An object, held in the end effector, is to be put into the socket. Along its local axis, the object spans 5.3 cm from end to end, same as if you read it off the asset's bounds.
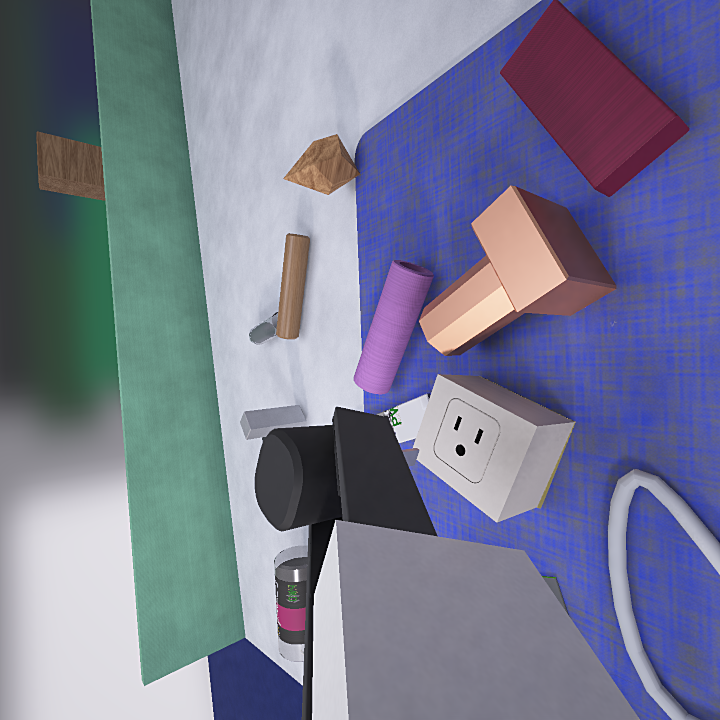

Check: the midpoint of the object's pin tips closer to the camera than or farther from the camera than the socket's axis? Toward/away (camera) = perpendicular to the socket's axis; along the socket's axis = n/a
Closer

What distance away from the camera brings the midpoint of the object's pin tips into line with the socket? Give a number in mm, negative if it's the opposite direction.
8

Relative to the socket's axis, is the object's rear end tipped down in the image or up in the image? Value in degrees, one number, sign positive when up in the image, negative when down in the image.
0

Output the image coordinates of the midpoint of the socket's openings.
(464, 439)

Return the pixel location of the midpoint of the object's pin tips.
(400, 459)

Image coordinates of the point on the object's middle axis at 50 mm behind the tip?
(280, 478)

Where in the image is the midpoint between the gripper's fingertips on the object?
(348, 461)

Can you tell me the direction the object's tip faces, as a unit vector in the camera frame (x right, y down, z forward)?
[0.77, 0.05, 0.64]

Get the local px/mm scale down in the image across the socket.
2.2

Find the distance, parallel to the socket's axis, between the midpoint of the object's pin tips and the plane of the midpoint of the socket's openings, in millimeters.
53 mm

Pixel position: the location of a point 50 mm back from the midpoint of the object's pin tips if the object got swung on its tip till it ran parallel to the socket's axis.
(280, 478)

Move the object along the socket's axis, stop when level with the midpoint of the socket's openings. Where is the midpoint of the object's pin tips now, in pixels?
(481, 447)
